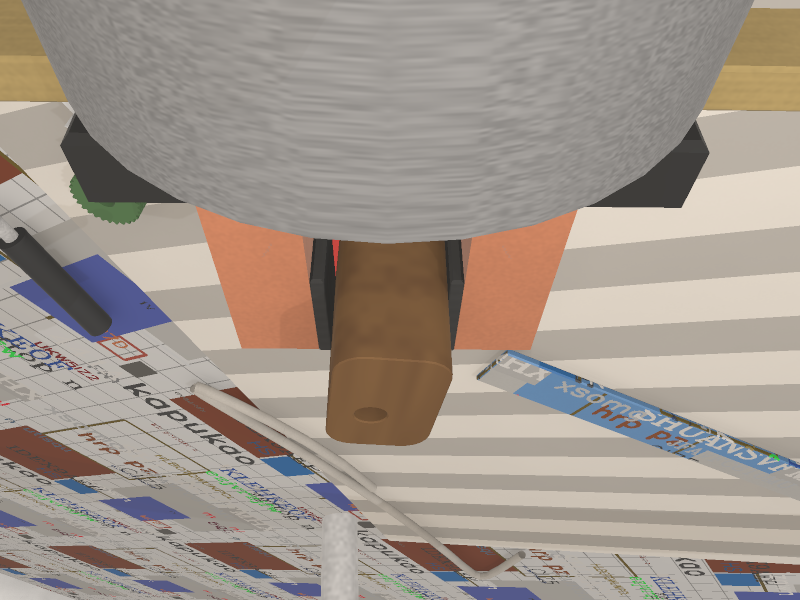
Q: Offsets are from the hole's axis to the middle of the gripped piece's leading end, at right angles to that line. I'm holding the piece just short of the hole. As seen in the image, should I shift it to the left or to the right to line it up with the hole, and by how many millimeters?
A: To the right, 4.1 mm
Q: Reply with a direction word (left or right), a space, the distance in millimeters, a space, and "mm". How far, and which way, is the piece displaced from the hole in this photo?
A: left 4.1 mm
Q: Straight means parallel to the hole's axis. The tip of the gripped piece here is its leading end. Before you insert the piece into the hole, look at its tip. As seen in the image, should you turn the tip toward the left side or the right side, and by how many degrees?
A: The right side, 2 degrees
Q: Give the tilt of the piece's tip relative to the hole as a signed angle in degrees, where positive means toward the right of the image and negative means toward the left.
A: -2°
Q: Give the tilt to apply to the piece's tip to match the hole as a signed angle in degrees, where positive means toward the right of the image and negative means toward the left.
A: +2°
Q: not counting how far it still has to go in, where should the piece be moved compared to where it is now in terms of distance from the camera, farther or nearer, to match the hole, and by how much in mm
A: farther, 1.4 mm
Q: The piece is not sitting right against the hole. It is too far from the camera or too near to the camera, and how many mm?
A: Too near to the camera, by 1.4 mm.
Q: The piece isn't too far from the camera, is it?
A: No, it isn't.
